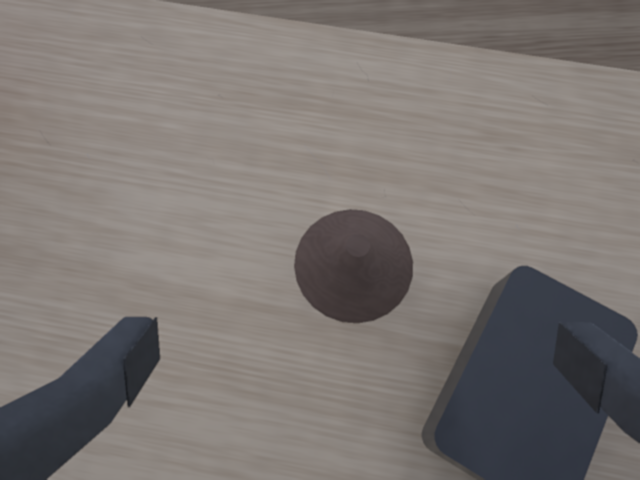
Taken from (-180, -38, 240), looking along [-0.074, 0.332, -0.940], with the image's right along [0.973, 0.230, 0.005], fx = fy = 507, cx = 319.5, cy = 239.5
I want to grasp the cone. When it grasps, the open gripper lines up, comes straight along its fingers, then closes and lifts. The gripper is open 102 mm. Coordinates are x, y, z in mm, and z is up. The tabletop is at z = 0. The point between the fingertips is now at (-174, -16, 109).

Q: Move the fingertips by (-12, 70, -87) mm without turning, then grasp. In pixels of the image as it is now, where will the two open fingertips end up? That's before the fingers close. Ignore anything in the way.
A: (239, 214) and (458, 217)

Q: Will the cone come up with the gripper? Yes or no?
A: No

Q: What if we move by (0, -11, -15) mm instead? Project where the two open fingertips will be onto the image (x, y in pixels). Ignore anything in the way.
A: (161, 383) and (529, 388)

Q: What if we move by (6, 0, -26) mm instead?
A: (203, 356) and (537, 360)

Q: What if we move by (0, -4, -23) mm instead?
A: (176, 363) and (520, 368)

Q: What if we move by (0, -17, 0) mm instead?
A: (136, 404) and (550, 409)

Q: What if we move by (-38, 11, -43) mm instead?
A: (103, 300) and (395, 304)
